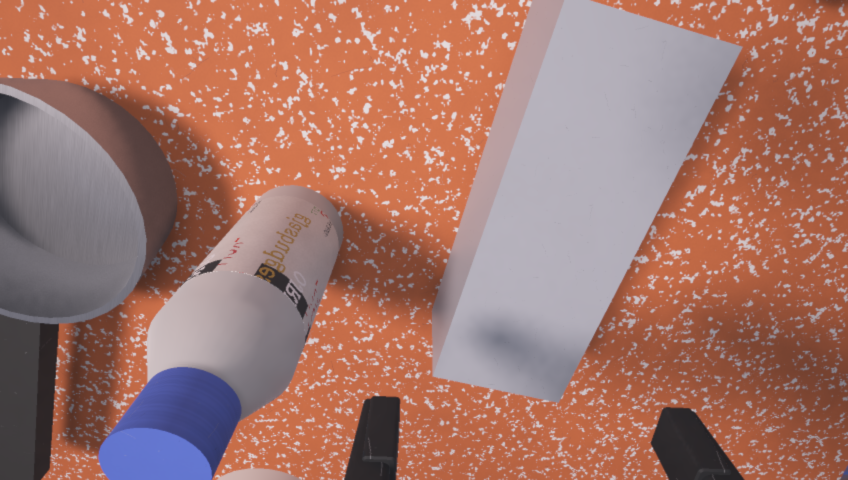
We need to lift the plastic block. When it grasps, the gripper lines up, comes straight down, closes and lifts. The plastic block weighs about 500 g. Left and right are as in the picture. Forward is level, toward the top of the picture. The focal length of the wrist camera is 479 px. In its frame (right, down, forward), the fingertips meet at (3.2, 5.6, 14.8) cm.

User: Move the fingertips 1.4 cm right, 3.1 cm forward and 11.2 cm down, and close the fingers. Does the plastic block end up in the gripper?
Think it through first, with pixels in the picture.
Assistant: Open fingertips: (439, 192) and (599, 199)
Their height above the table: 0.6 cm
Way in: a finger hits the plastic block at (645, 225).
Answer: No

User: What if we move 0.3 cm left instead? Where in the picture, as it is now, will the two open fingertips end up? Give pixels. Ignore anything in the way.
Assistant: (391, 415) and (647, 425)

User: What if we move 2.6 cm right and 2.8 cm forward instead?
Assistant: (491, 344) and (770, 355)

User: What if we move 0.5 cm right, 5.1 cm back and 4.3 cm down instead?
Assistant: (418, 425) and (599, 432)

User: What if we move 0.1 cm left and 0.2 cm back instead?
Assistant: (396, 420) and (651, 429)
